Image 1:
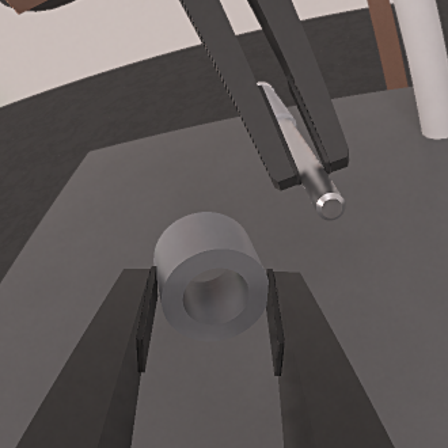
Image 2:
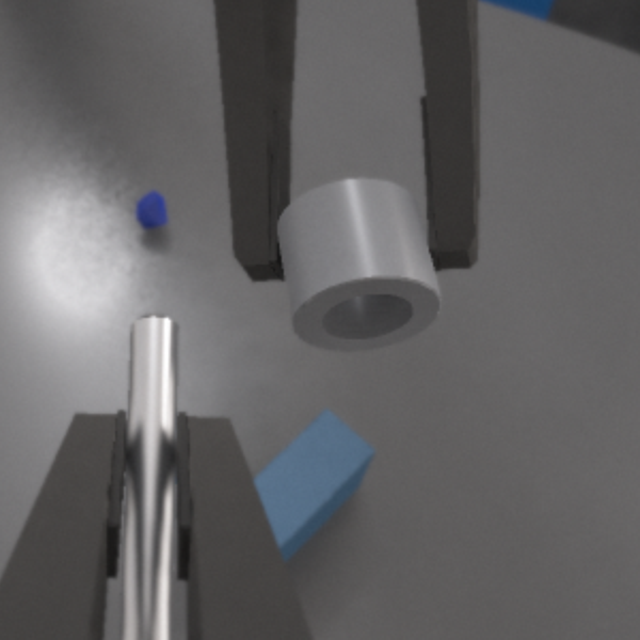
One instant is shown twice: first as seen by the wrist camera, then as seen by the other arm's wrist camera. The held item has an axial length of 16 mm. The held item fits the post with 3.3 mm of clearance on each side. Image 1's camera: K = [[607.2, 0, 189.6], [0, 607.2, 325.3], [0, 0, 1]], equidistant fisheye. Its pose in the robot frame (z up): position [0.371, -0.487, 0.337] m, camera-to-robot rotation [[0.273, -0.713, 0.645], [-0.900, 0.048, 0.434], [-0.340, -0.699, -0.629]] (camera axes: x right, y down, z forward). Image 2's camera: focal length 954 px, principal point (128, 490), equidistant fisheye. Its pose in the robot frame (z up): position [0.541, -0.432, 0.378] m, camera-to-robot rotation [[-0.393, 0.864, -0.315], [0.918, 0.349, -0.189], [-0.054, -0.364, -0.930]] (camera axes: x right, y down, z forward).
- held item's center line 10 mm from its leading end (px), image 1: (210, 280)
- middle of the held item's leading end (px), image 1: (202, 256)
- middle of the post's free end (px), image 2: (154, 320)
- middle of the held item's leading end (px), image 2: (367, 317)
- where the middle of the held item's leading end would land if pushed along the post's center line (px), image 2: (368, 327)
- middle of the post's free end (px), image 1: (331, 208)
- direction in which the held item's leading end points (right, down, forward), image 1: [-0.14, -0.59, 0.80]
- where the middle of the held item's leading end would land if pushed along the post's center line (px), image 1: (202, 252)
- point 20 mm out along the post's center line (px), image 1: (355, 250)
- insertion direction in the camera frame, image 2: [-0.03, 0.97, -0.24]
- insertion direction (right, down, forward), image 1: [-0.02, -0.55, 0.83]

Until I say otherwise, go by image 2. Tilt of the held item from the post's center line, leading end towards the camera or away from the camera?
towards

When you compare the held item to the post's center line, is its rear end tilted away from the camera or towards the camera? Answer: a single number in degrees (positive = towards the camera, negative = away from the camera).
-4.3
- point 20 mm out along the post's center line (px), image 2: (158, 197)
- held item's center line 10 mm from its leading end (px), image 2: (355, 257)

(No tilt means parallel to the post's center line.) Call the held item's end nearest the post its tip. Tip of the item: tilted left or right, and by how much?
Right by 6.1°

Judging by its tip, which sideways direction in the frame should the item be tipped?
Left
